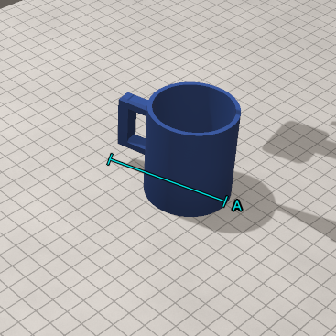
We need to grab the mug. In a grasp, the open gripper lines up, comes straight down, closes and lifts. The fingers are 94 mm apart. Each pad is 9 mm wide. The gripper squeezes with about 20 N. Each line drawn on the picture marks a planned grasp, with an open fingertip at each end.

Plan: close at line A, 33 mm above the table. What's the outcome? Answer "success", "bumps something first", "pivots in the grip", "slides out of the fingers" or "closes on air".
slides out of the fingers
